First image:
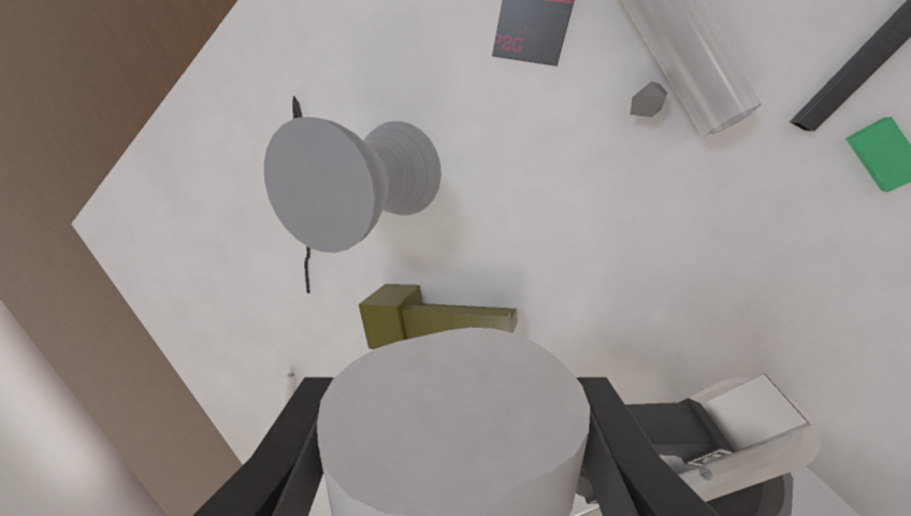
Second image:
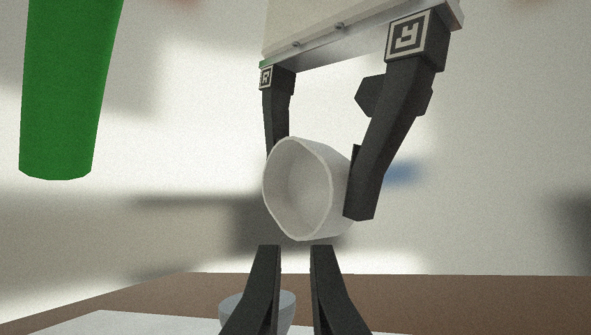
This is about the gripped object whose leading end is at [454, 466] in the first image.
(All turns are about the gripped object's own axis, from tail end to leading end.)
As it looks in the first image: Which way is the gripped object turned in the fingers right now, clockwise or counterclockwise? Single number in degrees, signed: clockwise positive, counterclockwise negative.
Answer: -23
